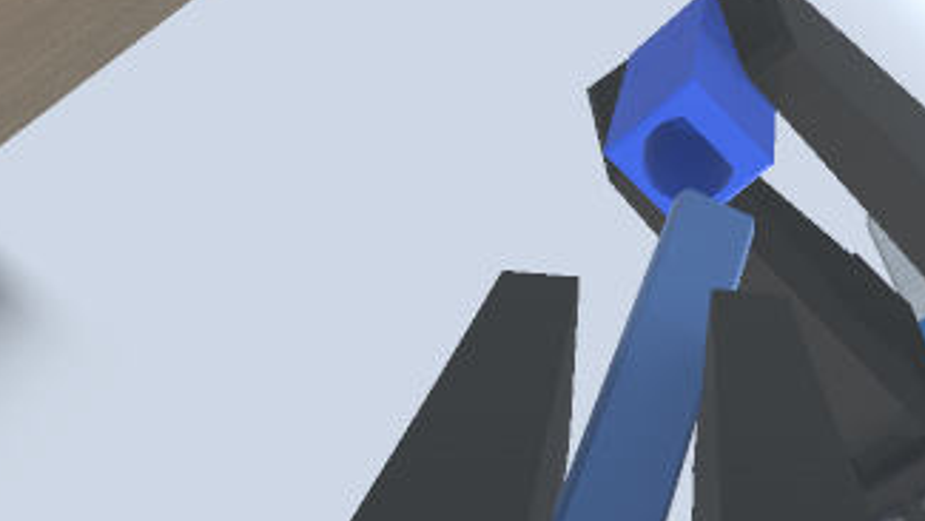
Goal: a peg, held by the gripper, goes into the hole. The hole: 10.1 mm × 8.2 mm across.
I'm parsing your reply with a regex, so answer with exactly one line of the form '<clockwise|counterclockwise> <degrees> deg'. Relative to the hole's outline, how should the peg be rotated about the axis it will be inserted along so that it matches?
clockwise 24 deg
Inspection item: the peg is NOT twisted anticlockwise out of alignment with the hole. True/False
False
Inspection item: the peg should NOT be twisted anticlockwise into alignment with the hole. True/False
True
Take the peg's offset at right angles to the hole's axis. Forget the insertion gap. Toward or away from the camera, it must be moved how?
Toward the camera
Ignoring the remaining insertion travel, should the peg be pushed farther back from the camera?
No.
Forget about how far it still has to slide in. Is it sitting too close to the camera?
No
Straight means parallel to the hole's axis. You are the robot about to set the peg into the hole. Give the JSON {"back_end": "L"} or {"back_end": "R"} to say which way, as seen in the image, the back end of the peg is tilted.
{"back_end": "L"}
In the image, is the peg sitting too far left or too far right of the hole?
Right
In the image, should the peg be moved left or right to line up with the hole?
Left
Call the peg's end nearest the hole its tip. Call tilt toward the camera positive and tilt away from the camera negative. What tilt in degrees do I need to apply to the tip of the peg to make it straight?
-8°
